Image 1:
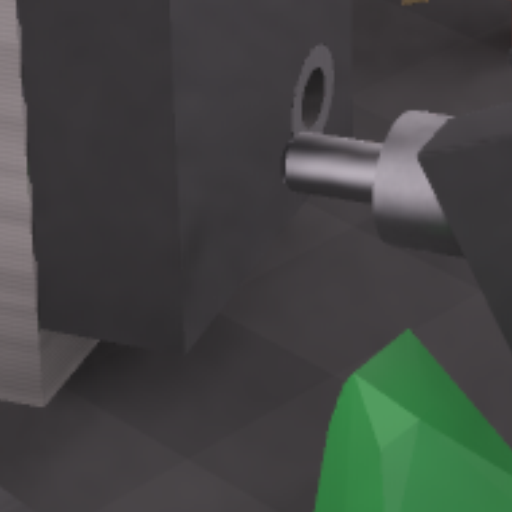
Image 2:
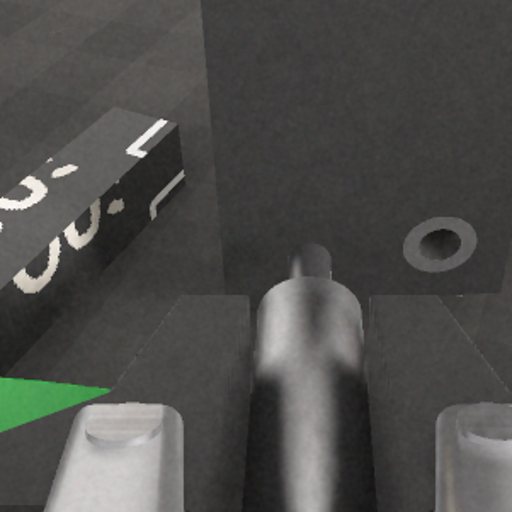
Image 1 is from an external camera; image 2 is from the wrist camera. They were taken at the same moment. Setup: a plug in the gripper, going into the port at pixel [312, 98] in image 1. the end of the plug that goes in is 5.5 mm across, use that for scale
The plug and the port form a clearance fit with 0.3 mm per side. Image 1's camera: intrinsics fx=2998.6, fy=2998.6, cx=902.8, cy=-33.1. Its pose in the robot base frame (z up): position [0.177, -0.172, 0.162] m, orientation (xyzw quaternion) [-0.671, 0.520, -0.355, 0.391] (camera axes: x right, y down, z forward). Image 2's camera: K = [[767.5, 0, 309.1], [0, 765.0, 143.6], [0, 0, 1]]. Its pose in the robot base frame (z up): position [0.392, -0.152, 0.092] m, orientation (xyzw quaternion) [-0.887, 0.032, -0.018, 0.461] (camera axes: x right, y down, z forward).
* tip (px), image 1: (290, 160)
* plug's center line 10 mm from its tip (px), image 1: (392, 176)
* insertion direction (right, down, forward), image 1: [-0.98, -0.15, 0.16]
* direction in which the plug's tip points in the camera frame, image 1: [-0.96, -0.13, 0.24]
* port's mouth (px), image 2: (439, 244)
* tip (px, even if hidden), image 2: (309, 255)
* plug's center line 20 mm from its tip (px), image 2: (309, 375)
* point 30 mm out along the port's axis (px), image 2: (498, 431)
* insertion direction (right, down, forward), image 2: [-0.07, -0.57, 0.82]
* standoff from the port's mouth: 6 mm
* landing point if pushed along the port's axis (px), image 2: (306, 227)
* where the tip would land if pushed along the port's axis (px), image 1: (232, 150)
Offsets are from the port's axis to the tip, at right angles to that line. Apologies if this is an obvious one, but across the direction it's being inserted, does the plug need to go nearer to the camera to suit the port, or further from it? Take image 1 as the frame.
further
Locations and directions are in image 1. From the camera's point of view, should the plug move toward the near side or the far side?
Toward the far side.
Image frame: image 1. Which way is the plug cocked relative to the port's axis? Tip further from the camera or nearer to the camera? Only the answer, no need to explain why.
further
